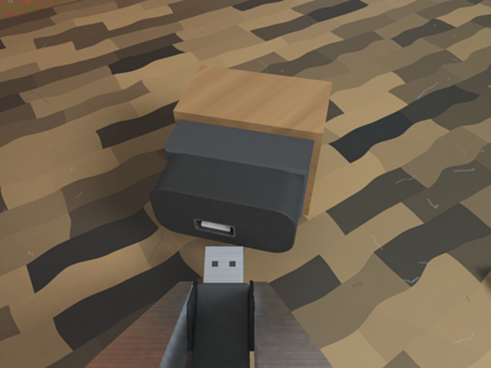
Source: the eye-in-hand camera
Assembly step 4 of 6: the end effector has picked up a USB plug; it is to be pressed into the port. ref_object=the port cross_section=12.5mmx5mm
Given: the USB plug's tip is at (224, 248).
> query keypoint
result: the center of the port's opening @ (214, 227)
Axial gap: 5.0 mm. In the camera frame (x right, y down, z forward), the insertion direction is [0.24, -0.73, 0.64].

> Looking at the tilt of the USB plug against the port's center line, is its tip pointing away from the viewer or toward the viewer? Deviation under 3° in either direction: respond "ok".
Toward
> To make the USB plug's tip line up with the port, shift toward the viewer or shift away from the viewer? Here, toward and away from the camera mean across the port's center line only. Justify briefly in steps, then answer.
Tip at (224, 248), port at (214, 227)
Gap along the axis ≈ 5.0 mm
Pushed straight in, it lands at (228, 235)
Its miss has a component of 2.4 px away from the viewer
Scale that way ≈ 1.67 px/mm
Offset = 2.4 / 1.67 = 1.4 mm
So: Toward
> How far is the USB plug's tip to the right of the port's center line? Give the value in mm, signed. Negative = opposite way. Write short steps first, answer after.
Tip at (224, 248), port at (214, 227)
Gap along the axis ≈ 5.0 mm
Pushed straight in, it lands at (228, 235)
Its miss has a component of 16.0 px to the right
Scale that way ≈ 3.12 px/mm
Offset = 16.0 / 3.12 = 5.1 mm
So: 5.1
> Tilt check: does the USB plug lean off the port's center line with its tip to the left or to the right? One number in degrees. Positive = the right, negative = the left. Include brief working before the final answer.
Tip at (224, 248)
30 mm back along its center line: (221, 352)
If it were straight, that would be at (193, 343)
The difference has a component of 30.8 px to the right
At about 3.71 px/mm, that's 30.8 / 3.71 = 8.3 mm
Its back end leans asin(8.3 / 30) = 16° that way, so its tip points to the left
So: -16
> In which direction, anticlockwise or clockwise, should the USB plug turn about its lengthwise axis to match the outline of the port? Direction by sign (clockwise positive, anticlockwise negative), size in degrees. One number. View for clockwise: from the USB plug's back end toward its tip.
-2
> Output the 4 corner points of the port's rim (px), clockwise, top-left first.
(195, 219), (233, 227), (233, 236), (196, 228)
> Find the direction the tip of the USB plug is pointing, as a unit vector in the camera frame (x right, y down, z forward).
[0.00, -0.87, 0.49]
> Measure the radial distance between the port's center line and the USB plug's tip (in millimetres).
5.3 mm
